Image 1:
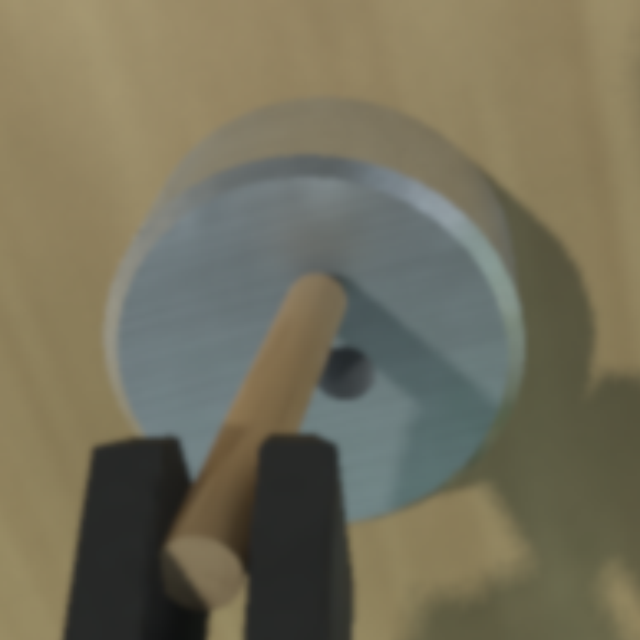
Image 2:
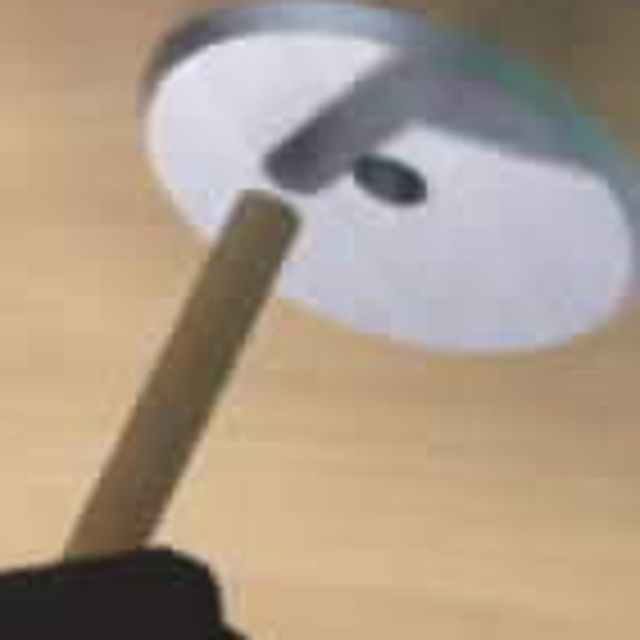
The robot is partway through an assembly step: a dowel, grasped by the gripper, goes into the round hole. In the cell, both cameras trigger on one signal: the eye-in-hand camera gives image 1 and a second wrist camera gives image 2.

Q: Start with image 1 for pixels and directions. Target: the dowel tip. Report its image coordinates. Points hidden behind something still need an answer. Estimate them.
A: (317, 301)
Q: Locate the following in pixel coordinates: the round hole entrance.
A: (344, 373)
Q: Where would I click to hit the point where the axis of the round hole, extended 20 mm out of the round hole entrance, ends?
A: (324, 532)
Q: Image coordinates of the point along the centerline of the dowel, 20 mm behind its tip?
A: (259, 431)
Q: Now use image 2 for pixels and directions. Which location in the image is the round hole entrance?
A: (389, 181)
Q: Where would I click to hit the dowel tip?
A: (270, 210)
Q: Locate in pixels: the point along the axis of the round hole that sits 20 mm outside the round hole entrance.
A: (261, 482)
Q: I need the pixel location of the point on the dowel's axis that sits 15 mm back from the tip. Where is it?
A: (161, 434)
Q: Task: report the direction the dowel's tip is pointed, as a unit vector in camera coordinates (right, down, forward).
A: [0.42, -0.85, 0.32]
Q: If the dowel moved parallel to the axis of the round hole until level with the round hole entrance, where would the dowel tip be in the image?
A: (283, 181)
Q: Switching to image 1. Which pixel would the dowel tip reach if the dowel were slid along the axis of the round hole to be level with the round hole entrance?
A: (319, 288)
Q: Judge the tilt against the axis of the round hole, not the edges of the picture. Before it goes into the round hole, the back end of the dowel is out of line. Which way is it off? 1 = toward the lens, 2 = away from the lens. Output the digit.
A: 1
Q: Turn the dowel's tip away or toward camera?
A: toward
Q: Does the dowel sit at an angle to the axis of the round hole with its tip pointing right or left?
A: right
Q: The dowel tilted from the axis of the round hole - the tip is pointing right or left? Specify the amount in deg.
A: 5° right
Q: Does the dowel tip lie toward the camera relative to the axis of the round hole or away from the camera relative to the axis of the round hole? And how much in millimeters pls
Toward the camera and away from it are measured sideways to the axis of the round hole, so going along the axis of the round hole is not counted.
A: 6 mm toward
